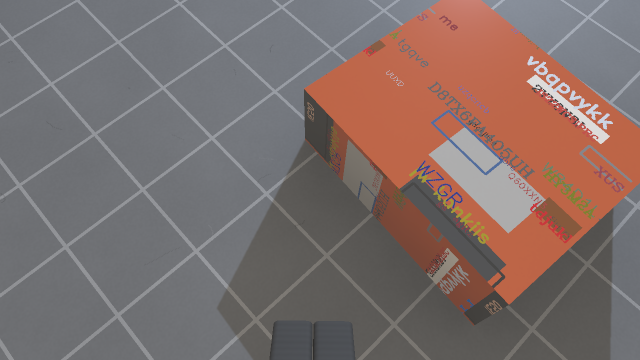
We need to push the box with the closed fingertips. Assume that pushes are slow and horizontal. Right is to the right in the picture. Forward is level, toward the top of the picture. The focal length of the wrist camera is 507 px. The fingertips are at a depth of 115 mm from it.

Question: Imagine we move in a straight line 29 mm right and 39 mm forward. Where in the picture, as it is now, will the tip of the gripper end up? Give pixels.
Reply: (424, 180)

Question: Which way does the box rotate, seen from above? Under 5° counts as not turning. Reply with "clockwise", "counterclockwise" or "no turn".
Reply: no turn
